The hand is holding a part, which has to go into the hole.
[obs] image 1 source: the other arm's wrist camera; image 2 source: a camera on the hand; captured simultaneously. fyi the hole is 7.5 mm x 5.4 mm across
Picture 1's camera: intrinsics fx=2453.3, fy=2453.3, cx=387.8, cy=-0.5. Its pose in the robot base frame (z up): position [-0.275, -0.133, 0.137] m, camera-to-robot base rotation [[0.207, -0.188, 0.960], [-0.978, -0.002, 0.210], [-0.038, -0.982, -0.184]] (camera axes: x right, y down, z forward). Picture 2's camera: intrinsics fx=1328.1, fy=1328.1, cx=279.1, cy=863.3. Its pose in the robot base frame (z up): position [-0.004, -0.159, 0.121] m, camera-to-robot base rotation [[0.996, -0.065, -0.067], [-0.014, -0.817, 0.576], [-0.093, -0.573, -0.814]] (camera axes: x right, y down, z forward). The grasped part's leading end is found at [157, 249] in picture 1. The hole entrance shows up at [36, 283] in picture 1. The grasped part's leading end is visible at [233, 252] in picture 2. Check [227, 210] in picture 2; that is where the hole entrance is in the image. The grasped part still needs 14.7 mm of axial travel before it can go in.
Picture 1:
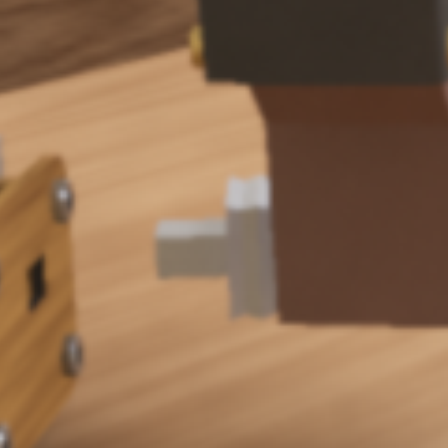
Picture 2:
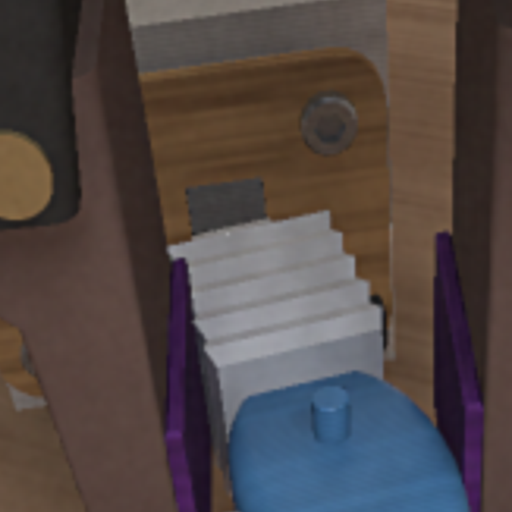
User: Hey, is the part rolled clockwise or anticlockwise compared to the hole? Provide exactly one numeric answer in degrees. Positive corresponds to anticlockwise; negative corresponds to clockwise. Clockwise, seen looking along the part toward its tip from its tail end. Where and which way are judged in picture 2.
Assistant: 0
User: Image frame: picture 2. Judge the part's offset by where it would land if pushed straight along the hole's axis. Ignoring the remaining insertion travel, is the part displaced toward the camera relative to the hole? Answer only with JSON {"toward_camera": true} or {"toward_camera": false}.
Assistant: {"toward_camera": true}
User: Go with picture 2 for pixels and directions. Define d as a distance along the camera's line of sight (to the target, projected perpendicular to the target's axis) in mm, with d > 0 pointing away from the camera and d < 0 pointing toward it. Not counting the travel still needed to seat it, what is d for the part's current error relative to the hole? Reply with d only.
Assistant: -4.0
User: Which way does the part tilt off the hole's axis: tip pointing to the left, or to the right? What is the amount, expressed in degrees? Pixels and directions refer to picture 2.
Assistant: left, 9°
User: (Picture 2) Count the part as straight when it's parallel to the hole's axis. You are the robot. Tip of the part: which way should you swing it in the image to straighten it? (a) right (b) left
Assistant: a
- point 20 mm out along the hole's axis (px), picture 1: [203, 283]
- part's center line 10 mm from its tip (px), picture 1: [243, 246]
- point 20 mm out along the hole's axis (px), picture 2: [241, 328]
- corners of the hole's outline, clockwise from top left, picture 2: [185, 187], [262, 177], [268, 231], [193, 242]
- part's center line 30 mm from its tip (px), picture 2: [324, 460]
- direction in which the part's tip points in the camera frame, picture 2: [-0.25, -0.79, 0.57]
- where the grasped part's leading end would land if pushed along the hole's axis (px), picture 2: [223, 168]
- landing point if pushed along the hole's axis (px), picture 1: [34, 249]
